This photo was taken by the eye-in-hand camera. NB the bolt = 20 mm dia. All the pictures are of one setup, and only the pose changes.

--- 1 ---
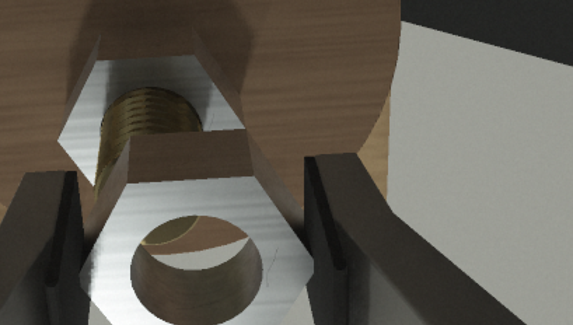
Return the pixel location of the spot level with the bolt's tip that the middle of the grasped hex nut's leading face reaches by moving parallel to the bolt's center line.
(192, 198)
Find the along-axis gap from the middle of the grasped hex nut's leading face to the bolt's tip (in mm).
7.0 mm

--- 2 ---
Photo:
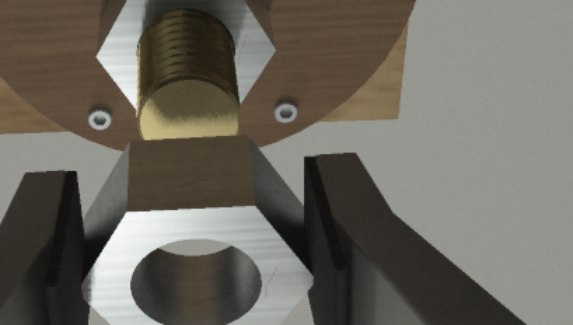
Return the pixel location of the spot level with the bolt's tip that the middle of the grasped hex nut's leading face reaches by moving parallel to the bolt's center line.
(190, 133)
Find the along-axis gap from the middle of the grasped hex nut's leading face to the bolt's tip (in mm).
24.1 mm

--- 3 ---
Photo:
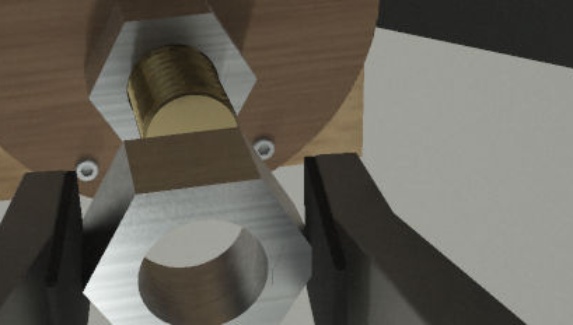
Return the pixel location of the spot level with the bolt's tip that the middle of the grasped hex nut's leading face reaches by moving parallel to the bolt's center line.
(162, 141)
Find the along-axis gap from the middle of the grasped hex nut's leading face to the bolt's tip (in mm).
30.8 mm

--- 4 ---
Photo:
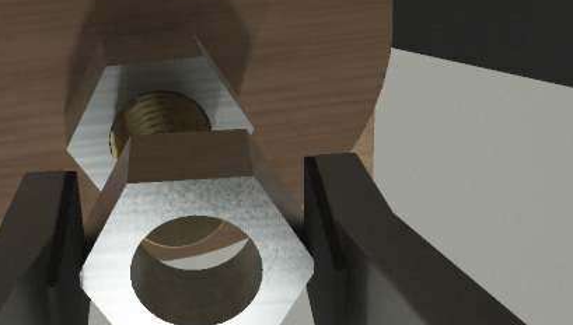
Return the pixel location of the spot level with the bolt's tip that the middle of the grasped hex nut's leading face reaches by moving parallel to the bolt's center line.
(188, 201)
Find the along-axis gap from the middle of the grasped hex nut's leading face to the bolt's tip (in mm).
6.3 mm

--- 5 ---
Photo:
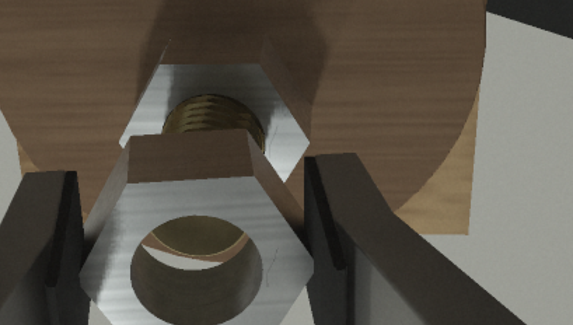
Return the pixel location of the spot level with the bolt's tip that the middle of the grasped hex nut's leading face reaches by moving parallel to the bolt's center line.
(195, 210)
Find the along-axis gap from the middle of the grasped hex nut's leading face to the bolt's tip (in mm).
2.9 mm

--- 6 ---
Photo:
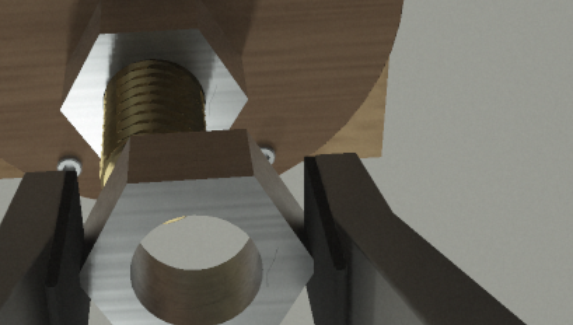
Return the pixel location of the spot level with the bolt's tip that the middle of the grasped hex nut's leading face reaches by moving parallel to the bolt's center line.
(191, 181)
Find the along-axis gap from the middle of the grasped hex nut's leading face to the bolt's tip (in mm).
10.6 mm
